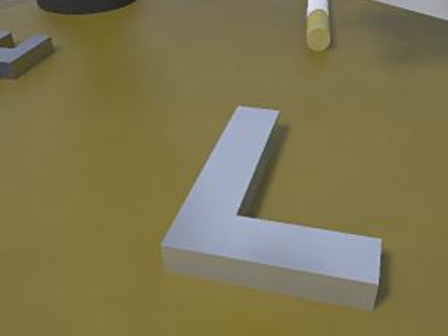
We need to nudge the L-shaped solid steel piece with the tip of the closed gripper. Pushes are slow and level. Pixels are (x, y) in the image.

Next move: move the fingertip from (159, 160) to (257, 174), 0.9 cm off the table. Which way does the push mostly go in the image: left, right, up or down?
right

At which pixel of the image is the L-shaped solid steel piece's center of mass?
(251, 203)

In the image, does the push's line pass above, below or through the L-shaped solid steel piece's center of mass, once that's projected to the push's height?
Above it

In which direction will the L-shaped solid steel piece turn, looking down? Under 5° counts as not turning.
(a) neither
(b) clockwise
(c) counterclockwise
b
